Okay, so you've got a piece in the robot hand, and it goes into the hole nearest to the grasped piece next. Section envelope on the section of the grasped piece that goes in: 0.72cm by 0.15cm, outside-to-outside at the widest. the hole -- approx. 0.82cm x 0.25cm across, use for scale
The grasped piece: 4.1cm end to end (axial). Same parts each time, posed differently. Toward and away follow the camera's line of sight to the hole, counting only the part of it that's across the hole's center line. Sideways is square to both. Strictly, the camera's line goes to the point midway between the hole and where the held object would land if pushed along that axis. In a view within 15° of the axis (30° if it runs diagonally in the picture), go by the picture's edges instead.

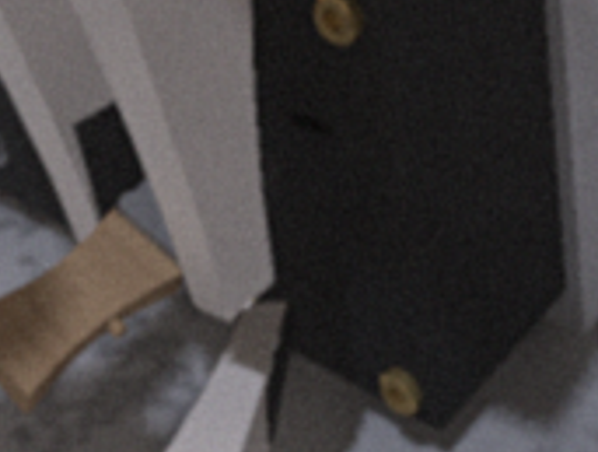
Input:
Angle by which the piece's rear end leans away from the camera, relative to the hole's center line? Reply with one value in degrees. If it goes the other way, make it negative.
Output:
-4
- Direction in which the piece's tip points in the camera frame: [0.56, -0.37, 0.74]
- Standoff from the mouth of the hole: 6 mm

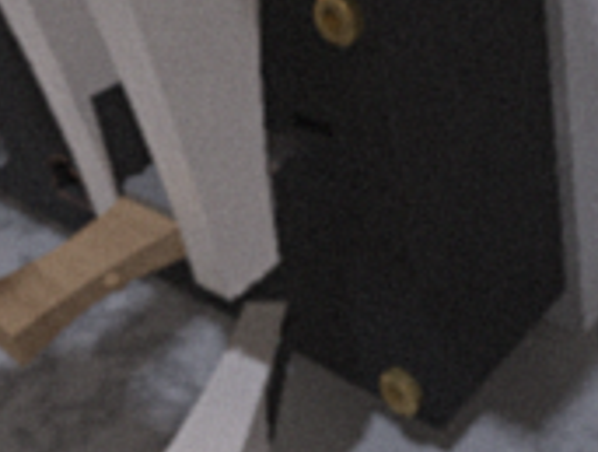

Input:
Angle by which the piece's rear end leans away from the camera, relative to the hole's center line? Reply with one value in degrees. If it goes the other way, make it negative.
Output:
0
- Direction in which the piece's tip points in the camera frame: [0.63, -0.36, 0.69]
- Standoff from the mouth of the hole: 4 mm

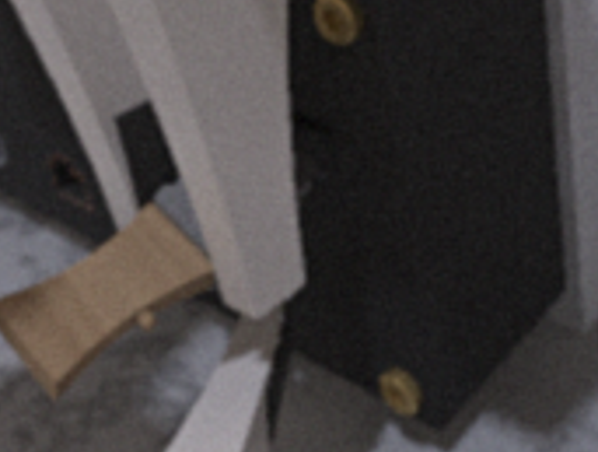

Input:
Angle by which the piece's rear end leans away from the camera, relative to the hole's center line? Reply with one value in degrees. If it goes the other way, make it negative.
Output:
0
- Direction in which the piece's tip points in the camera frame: [0.63, -0.36, 0.69]
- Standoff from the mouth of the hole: 3 mm

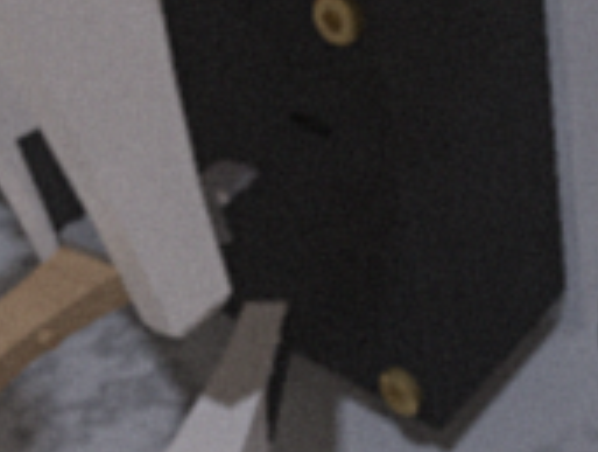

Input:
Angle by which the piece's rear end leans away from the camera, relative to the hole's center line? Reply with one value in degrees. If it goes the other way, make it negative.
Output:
0
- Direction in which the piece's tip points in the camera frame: [0.60, -0.40, 0.69]
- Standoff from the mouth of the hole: 14 mm
